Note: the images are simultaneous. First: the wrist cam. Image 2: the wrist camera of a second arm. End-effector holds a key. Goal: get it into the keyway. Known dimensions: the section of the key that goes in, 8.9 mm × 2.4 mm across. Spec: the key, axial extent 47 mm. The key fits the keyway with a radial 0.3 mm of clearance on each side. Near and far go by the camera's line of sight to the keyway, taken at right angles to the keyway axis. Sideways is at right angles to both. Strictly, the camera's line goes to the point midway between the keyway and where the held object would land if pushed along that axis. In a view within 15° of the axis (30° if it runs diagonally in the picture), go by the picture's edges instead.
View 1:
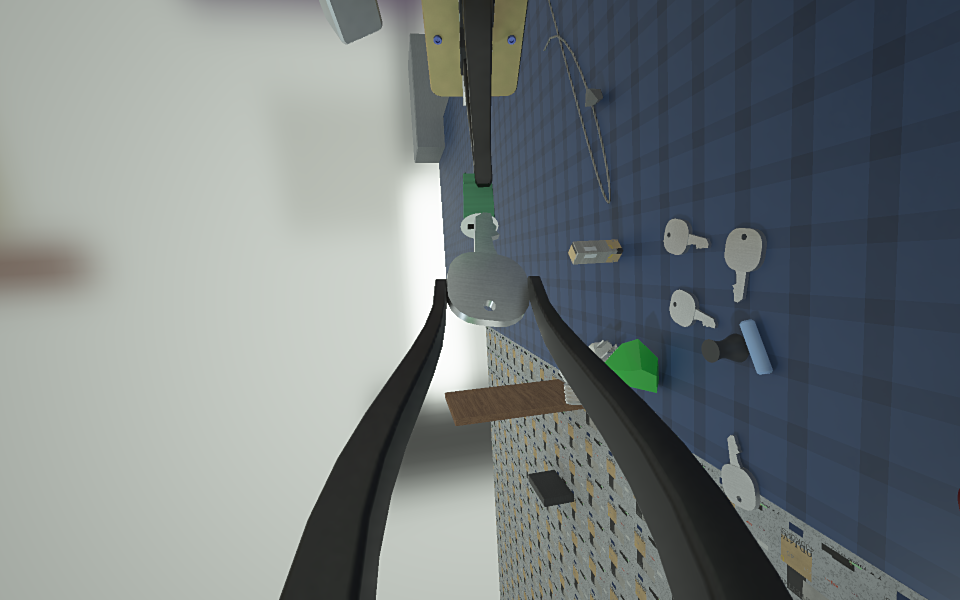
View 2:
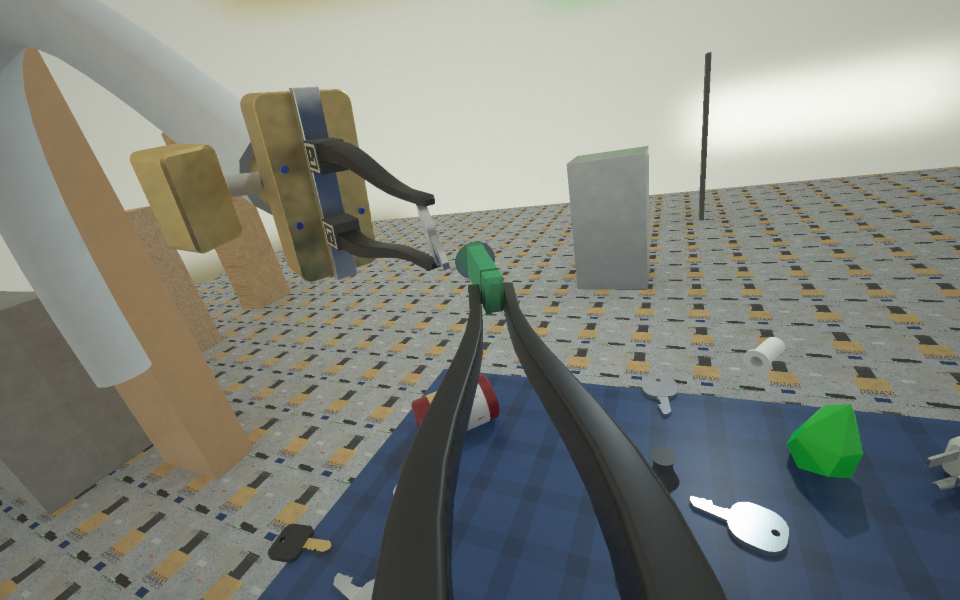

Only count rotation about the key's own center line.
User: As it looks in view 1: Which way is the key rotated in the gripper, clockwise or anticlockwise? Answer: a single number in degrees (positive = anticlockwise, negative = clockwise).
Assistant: -11
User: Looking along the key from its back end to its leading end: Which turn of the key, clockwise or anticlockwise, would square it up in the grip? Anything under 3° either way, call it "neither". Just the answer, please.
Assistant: Anticlockwise
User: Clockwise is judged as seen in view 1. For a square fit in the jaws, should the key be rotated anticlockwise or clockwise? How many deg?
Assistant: 11° anticlockwise
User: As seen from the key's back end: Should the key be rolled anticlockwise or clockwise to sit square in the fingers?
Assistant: Anticlockwise
